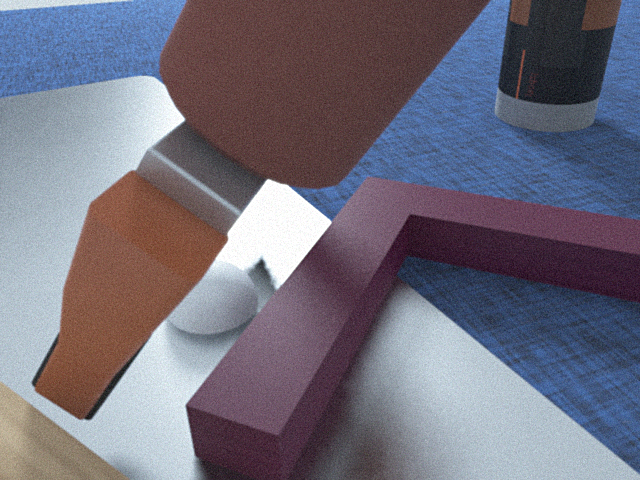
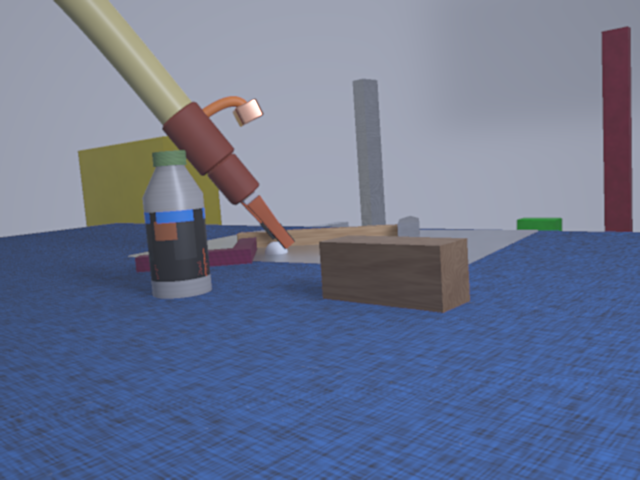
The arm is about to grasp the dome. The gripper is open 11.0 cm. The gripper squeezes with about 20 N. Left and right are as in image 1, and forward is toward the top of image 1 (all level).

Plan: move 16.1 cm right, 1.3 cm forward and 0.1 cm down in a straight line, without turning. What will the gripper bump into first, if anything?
The L-shaped block
